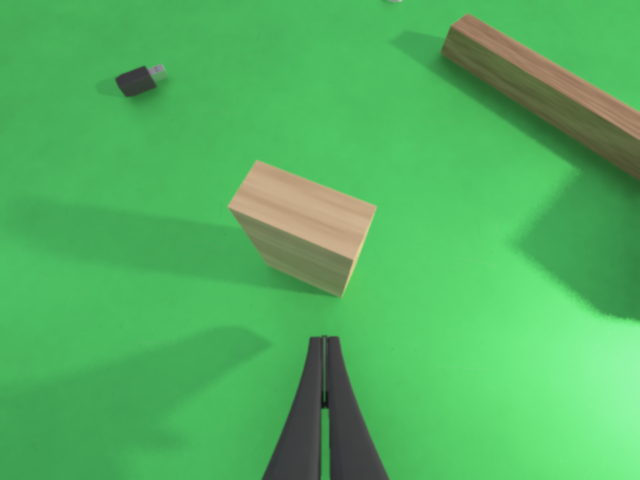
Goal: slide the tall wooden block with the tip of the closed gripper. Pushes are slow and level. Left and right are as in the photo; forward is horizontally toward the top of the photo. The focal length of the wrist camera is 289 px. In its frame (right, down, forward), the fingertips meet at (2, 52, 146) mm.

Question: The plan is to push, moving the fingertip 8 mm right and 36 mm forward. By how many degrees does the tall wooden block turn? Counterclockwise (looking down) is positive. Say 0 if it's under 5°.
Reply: 20
